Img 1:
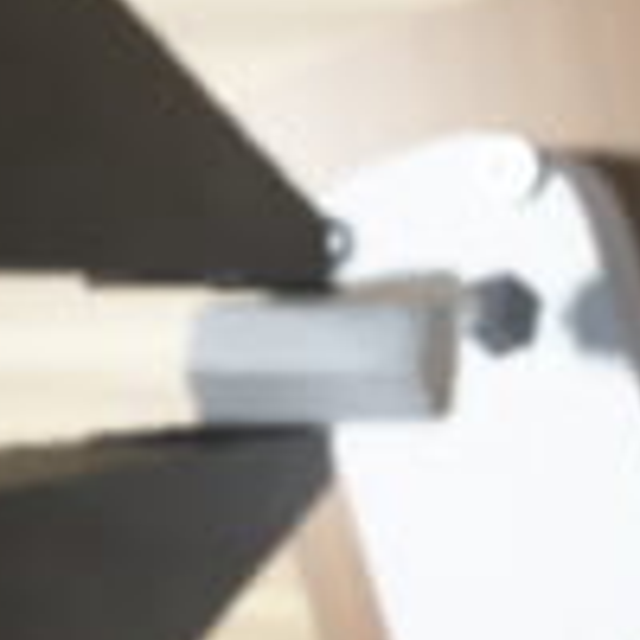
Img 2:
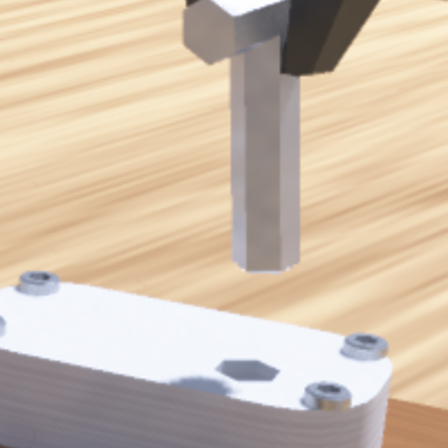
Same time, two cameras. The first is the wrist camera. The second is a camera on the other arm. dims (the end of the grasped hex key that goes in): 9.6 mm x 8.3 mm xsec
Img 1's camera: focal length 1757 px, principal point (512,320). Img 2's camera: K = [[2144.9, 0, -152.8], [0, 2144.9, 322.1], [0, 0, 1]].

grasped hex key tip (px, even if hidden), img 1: (434,308)
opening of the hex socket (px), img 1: (501,314)
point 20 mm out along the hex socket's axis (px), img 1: (422,319)
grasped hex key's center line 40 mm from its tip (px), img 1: (256,365)
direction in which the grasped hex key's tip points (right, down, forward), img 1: [0.27, -0.11, 0.96]
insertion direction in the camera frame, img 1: [0.35, -0.03, 0.94]
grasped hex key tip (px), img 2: (265,265)
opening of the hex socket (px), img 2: (247,370)
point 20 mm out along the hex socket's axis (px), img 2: (261,241)
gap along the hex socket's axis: 17 mm
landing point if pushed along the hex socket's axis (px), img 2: (253,371)
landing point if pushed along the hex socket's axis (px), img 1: (498,305)
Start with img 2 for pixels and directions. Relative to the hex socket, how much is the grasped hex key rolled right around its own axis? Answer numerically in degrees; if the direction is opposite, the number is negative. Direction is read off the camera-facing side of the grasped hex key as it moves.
-19
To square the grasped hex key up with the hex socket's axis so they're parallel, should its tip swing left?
yes
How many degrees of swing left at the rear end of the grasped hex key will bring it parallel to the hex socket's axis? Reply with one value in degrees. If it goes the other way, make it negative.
-6
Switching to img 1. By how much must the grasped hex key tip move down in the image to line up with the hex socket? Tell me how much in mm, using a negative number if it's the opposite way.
1
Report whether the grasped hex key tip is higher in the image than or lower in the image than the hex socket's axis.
higher
